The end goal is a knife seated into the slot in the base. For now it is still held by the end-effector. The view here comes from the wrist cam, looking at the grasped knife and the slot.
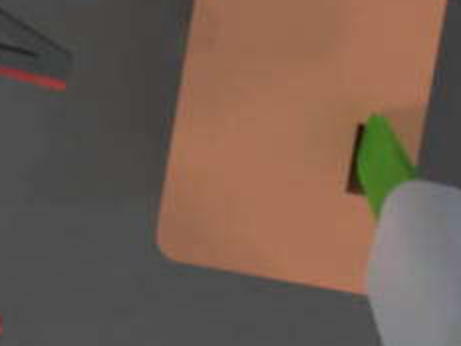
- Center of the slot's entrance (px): [361, 159]
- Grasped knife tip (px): [366, 135]
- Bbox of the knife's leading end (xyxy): [358, 112, 375, 158]
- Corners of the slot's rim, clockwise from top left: [357, 122], [379, 126], [366, 196], [344, 192]
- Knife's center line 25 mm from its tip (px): [381, 165]
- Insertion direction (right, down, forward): [0.06, -0.08, 0.99]
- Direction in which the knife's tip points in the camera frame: [0.04, -0.20, 0.98]
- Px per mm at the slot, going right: 4.7
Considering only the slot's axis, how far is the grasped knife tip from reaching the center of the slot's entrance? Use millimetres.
Can't tell exactly when looking along the axis: probably 0 to 16 mm. A side view would help.
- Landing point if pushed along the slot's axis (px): [366, 135]
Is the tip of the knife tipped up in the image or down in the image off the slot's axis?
Up
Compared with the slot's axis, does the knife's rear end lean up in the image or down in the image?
Down
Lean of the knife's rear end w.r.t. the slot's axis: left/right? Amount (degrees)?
1.4° right
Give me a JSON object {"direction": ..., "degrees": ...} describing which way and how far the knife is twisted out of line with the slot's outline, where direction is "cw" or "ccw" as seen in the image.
{"direction": "cw", "degrees": 3.4}
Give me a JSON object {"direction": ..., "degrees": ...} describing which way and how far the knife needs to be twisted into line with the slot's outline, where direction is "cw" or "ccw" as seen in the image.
{"direction": "ccw", "degrees": 3.4}
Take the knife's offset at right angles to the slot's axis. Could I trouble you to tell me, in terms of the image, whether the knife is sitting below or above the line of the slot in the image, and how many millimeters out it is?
Above, 5 mm
